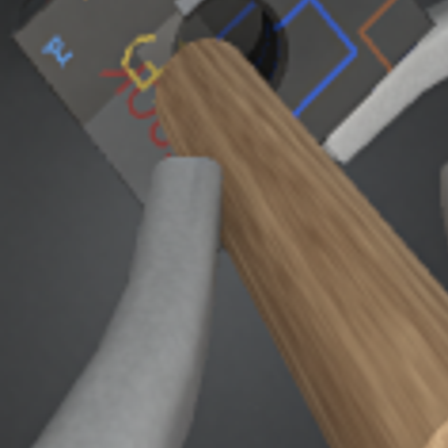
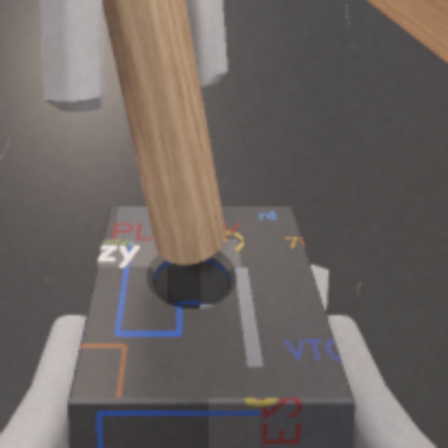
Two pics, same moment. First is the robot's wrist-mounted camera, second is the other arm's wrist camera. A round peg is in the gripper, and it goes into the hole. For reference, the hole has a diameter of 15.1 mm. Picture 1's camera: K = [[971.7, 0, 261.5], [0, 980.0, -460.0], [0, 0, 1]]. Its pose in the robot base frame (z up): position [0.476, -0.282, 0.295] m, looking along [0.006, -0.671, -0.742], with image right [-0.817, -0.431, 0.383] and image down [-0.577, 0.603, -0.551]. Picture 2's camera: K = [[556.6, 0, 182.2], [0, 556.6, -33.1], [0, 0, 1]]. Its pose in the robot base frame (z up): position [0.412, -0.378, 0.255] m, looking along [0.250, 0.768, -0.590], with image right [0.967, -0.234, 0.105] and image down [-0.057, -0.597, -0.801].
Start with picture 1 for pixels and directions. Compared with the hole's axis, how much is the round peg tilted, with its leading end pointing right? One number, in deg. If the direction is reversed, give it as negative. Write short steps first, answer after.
Leading end at [200, 87]
50 mm back along its center line: [332, 280]
If it were straight, that would be at [239, 255]
The difference has a component of 82.7 px right
At about 10.74 px/mm, that's 82.7 / 10.74 = 7.7 mm
Its tail end leans asin(7.7 / 50) = 9° that way, so its leading end points left
=> -9
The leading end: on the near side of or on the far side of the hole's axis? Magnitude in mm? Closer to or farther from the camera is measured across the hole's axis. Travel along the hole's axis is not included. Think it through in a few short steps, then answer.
Picture 1: leading end at [200, 87], hole at [230, 53]
Picture 2: leading end at [191, 244], hole at [191, 274]
Let g be the gap along the axis, d the offset away from picture 1's camera, and s the offset to the right in picture 1
s ≈ -5.5 mm
In picture 1 it looks 2.4 mm out along the axis: 0.27 g + 0.96 d + 0.06 s = 2.4
In picture 2 it looks 5.3 mm out along the axis: 0.78 g + 0.23 d - 0.58 s = 5.3
Solving: g = 2.0 mm, d = 2.3 mm
=> 2.3 mm to the far side
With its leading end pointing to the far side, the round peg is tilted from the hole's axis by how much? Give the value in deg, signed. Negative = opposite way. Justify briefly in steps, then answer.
Leading end at [200, 87]
50 mm back along its center line: [332, 280]
If it were straight, that would be at [239, 255]
The difference has a component of 67.1 px to the far side
At about 11.68 px/mm, that's 67.1 / 11.68 = 5.7 mm
Its tail end leans asin(5.7 / 50) = 7° that way, so its leading end points to the near side
=> -7
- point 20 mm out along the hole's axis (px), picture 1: [246, 97]
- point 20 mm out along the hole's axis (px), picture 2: [192, 178]
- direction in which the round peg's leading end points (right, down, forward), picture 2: [0.17, 0.95, 0.27]
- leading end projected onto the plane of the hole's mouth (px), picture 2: [191, 253]
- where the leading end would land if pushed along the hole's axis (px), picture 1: [199, 83]
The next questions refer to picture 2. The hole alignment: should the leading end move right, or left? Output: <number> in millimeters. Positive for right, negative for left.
0.1
